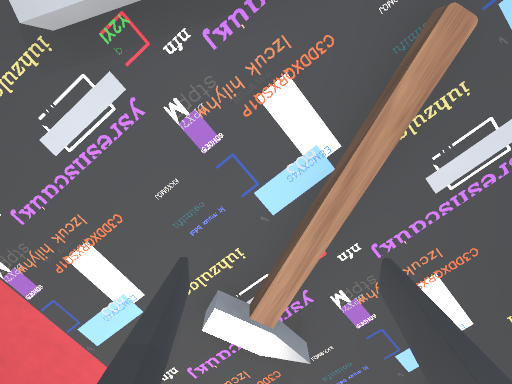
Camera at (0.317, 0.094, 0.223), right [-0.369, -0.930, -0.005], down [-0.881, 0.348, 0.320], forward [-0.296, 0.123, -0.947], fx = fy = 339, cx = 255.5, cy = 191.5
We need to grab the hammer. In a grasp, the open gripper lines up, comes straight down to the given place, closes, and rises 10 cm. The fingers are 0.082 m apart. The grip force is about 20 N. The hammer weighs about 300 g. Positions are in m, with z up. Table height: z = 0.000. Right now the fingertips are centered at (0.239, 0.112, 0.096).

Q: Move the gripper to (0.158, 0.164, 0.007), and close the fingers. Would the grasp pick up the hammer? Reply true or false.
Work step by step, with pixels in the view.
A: Open fingertips: (195, 315) and (302, 315)
Their height above the table: 0.007 m
Way in: clear.
The fingers overlap it by 0.015 m from their tips.
Width at the pads: 0.057 m
Once gripped, the pads press on it about 15° from head-on.
Weight: about 300 g
Center of mass: (263, 308), 0.016 m horizontally from the middle of where it's gripped
The pads can hold that.
Answer: true
